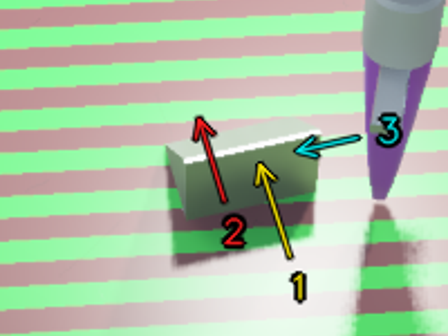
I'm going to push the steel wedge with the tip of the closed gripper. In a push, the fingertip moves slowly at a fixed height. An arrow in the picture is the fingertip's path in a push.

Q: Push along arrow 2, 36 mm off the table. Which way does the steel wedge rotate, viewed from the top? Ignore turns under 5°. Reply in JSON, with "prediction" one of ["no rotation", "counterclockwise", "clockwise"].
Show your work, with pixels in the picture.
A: The push goes from [224, 201] to [199, 119].
In the picture, it goes mostly up.
The center of mass is at [244, 160]. Projected to the push's height, it's at [244, 130].
The push's line passes left of the center of mass.
Pushing up, left of the center of mass, turns it clockwise.
Answer: {"prediction": "clockwise"}
